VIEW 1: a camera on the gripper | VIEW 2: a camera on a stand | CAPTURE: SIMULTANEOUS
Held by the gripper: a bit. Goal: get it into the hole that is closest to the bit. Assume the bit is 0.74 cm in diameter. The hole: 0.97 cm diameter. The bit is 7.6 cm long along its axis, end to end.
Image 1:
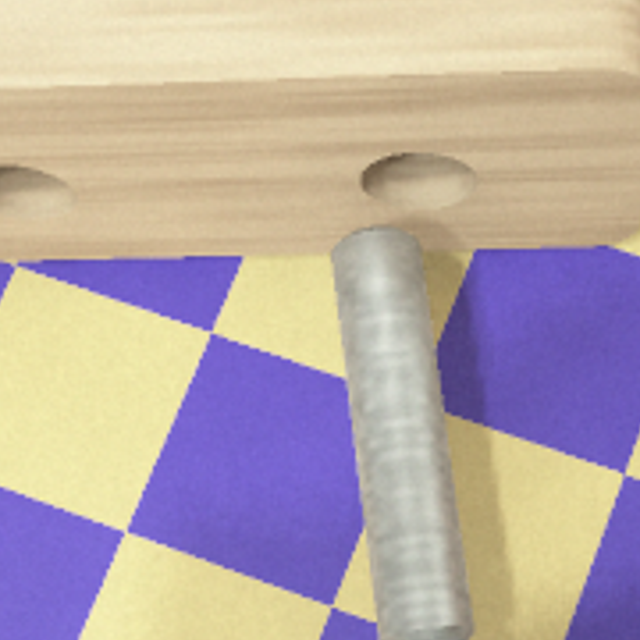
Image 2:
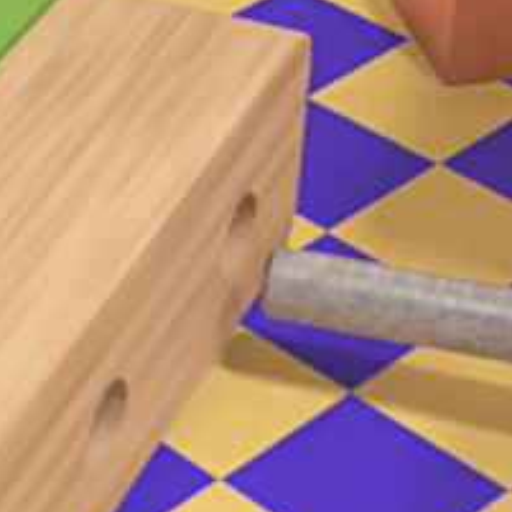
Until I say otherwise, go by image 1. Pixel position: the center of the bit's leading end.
[374, 243]
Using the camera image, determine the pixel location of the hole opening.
[419, 181]
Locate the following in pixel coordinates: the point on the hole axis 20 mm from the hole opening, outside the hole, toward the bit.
[417, 414]
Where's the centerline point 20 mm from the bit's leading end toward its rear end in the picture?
[405, 472]
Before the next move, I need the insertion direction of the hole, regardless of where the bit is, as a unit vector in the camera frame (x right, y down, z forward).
[0.00, -0.98, 0.22]
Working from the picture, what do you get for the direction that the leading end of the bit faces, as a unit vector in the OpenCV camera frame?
[-0.14, -0.96, 0.24]
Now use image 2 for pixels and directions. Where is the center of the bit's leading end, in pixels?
[266, 280]
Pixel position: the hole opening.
[239, 235]
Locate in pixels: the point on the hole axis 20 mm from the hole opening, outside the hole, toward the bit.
[429, 288]
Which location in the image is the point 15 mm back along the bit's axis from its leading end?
[416, 308]
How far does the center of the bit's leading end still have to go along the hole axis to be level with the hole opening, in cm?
0.45 cm
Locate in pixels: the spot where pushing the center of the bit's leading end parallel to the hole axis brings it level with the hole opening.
[224, 268]
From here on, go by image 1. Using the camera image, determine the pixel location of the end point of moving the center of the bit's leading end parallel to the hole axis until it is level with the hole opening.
[375, 192]
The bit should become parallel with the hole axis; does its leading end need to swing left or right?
Right
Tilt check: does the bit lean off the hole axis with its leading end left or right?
Left
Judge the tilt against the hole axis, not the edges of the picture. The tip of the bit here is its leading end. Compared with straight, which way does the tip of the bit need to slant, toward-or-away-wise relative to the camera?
Toward the camera
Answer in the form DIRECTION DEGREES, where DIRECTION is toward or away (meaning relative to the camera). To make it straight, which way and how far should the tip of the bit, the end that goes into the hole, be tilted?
toward 2
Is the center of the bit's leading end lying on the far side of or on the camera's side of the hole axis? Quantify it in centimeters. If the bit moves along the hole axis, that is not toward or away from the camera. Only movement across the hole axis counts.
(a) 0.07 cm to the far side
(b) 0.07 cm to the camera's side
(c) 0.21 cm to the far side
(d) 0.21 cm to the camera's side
c
